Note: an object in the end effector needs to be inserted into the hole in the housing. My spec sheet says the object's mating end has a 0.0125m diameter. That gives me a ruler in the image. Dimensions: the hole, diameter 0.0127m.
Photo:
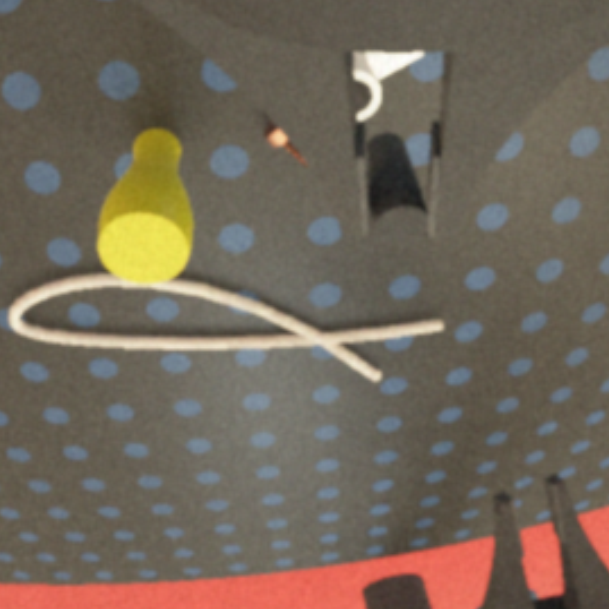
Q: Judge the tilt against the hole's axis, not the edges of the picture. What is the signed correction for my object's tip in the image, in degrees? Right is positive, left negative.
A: -6°

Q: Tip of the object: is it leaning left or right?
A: Right.

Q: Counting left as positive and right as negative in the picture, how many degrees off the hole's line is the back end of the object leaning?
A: 6°

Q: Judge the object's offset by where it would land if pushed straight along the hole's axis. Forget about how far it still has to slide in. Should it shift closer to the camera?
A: No

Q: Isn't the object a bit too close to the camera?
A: Yes

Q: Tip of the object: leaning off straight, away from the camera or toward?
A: Toward

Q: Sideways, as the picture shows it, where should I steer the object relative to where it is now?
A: Further left

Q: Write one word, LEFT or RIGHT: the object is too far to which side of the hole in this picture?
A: RIGHT
